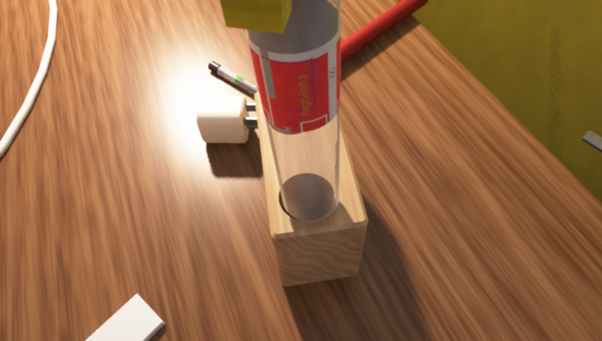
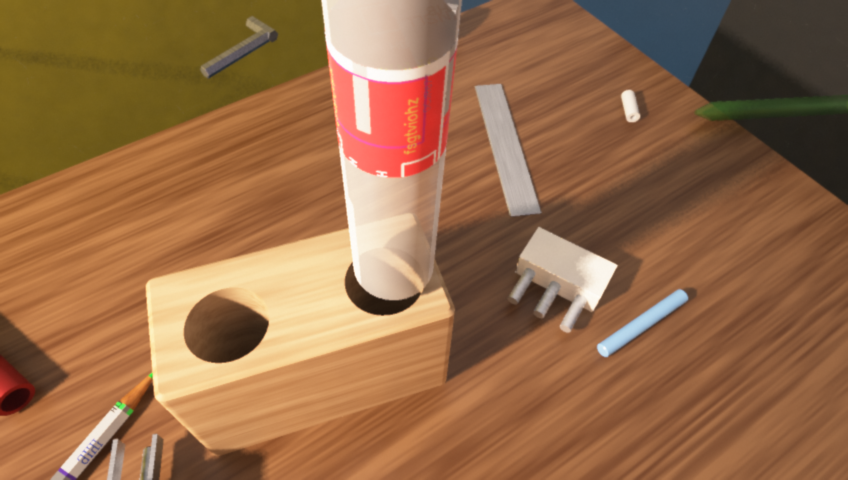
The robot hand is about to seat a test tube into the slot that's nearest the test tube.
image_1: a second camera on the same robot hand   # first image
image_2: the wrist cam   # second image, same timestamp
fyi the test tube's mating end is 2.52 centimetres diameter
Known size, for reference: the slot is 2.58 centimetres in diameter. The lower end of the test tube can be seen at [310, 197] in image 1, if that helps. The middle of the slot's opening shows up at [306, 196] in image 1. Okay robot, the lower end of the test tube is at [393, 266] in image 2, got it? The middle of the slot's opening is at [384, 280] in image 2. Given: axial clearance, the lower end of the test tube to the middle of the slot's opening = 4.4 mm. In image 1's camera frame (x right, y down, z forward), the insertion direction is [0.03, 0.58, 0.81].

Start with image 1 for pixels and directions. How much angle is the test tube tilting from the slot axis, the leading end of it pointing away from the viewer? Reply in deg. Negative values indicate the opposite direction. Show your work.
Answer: If it were straight, the test tube would be seen about 32° from end-on
It's seen about 31° from end-on
Its back end leans 32 - 31 = 1° toward the viewer, so its leading end points away from the viewer
Answer: 1

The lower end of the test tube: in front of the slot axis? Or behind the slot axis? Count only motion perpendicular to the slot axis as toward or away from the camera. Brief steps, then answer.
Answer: Image 1: leading end at [310, 197], slot at [306, 196]
Image 2: leading end at [393, 266], slot at [384, 280]
Let g be the gap along the axis, d the offset away from image 1's camera, and s the offset to the right in image 1
s ≈ 2.0 mm
In image 1 it looks -0.7 mm out along the axis: 0.53 g + 0.85 d - 0.01 s = -0.7
In image 2 it looks 3.3 mm across the axis (right is positive): -1.0 d - 0.09 s = 3.3
Solving: g = 4.3 mm, d = -3.5 mm
Answer: in front

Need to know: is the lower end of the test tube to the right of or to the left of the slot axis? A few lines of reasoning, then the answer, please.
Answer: Leading end at [310, 197], slot at [306, 196]
Gap along the axis ≈ 4.4 mm
Pushed straight in, it lands at [311, 202]
Its miss has a component of 4.3 px to the right
Scale that way ≈ 2.2 px/mm
Offset = 4.3 / 2.2 = 2.0 mm
Answer: right
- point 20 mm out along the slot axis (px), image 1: [305, 170]
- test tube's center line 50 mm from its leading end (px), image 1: [303, 123]
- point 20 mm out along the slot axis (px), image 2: [381, 245]
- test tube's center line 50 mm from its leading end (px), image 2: [393, 164]
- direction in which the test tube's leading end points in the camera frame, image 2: [-0.04, 0.54, 0.84]
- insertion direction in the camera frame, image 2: [-0.02, 0.57, 0.82]
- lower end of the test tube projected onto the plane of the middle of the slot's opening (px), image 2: [394, 273]

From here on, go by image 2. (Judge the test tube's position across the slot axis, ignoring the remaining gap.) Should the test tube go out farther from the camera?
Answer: No
